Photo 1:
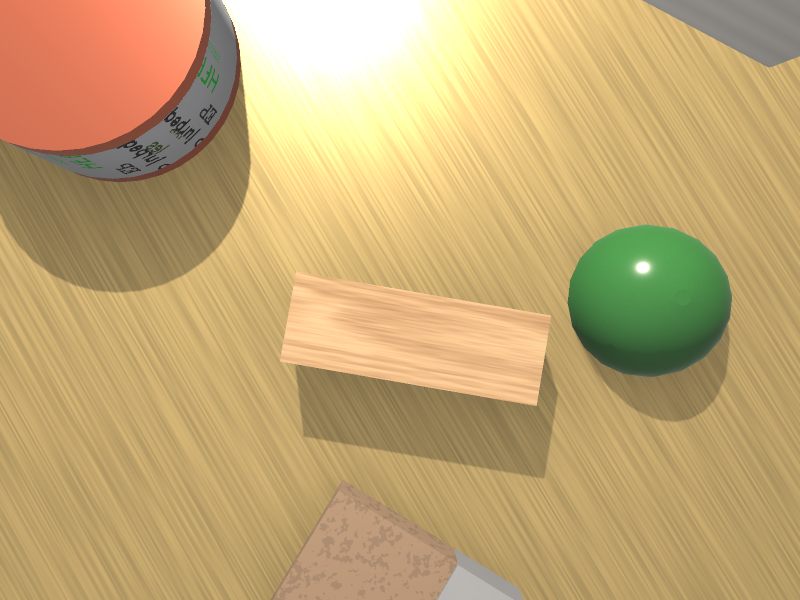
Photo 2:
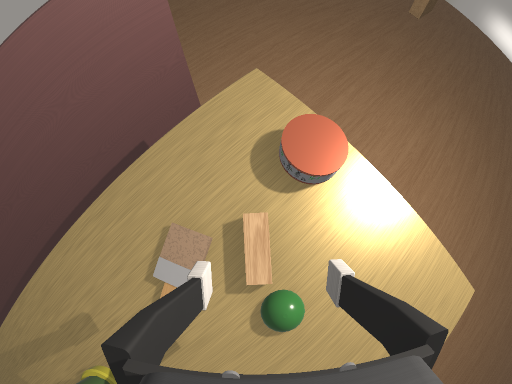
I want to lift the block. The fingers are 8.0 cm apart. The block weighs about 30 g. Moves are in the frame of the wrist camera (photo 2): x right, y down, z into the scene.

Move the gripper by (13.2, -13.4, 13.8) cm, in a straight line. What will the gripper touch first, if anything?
The can
